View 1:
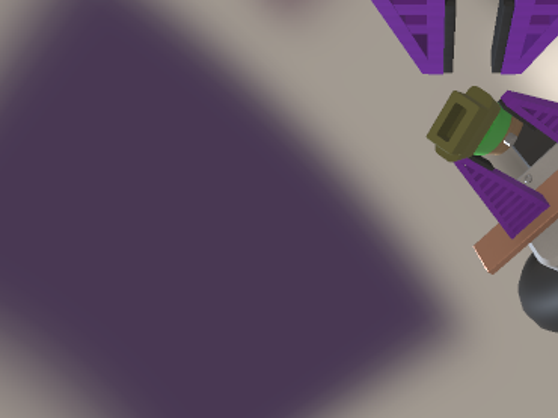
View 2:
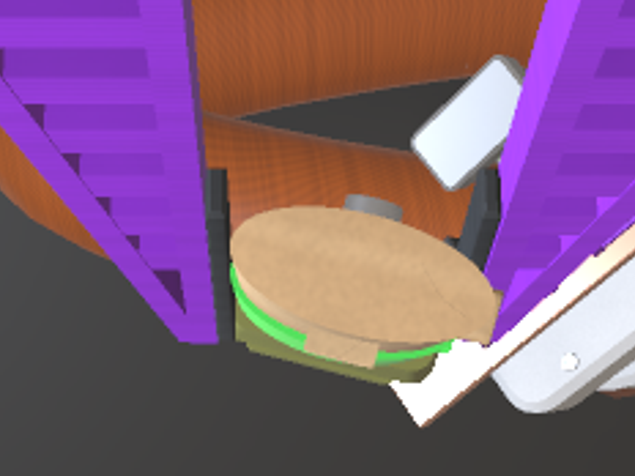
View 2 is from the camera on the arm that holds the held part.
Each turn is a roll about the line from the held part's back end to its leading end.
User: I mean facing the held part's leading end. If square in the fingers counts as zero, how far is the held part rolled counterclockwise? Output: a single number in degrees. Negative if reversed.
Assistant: 14
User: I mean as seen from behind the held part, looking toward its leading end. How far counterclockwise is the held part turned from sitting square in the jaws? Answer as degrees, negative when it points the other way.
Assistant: -14
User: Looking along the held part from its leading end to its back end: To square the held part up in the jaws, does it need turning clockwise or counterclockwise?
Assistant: clockwise
